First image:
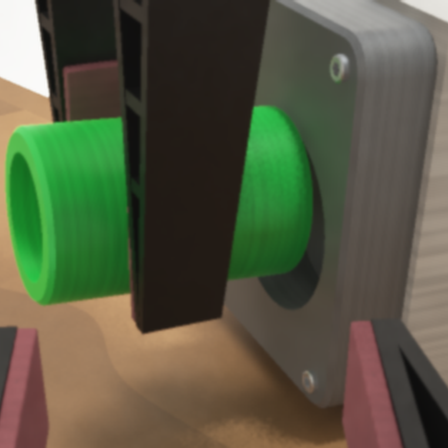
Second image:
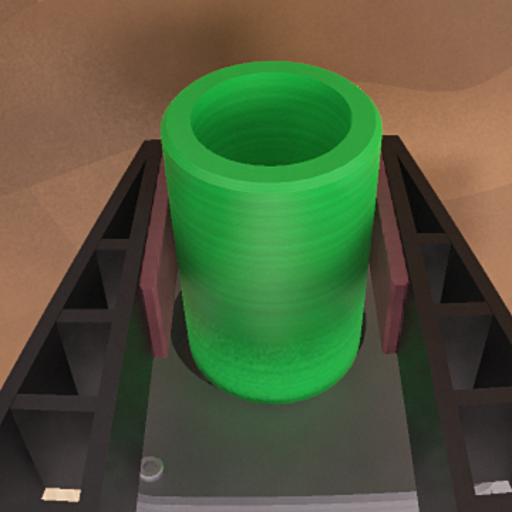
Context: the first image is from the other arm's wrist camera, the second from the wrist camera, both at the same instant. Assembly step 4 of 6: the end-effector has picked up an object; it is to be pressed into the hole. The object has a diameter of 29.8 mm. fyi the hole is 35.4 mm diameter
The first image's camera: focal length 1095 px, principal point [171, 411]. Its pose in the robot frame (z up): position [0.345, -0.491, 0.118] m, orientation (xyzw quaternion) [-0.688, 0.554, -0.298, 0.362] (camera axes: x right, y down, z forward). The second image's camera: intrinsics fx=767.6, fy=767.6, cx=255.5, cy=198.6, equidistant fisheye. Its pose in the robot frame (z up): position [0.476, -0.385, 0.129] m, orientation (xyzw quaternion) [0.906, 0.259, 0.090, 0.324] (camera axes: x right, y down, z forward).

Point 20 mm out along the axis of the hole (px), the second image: [265, 235]
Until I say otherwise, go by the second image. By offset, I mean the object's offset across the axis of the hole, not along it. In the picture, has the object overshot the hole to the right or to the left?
It has overshot to the right.
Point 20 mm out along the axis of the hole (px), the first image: [176, 230]
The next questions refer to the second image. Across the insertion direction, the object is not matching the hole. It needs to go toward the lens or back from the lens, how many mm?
Back from the lens, 4.2 mm.
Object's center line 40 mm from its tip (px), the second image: [271, 151]
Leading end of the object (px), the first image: [273, 190]
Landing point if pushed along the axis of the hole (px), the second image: [274, 335]
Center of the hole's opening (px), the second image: [267, 318]
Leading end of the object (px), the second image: [274, 333]
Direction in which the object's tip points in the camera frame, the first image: [0.93, -0.16, 0.33]
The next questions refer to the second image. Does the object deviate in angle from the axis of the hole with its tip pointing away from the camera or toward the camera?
Away
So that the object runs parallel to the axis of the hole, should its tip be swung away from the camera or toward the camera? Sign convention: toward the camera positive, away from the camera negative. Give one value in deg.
2
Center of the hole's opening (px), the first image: [278, 214]
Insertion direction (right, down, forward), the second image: [0.03, 0.77, 0.63]
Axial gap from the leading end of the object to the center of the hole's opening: 0.7 mm
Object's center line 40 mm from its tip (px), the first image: [60, 214]
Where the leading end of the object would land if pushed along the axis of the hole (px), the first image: [277, 190]
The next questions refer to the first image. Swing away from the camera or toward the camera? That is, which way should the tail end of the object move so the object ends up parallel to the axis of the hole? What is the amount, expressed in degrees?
Away, 1°
